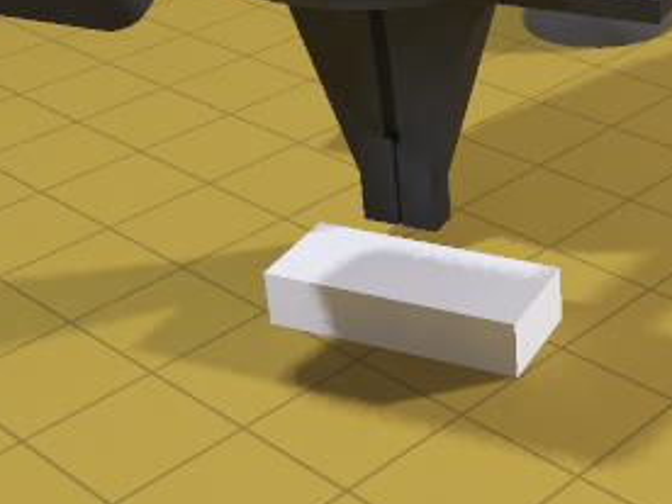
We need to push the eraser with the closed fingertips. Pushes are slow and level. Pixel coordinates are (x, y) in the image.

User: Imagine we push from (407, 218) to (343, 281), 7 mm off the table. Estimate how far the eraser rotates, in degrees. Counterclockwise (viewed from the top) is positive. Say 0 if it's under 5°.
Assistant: 24
